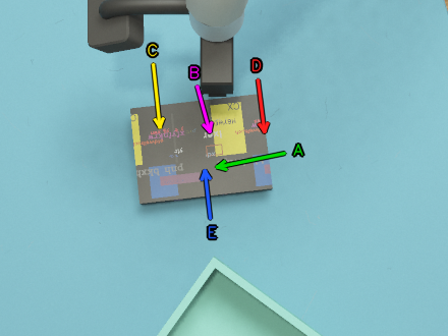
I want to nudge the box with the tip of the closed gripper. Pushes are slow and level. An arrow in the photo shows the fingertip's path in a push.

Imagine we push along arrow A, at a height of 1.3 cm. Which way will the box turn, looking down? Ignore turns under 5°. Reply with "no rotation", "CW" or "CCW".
CW
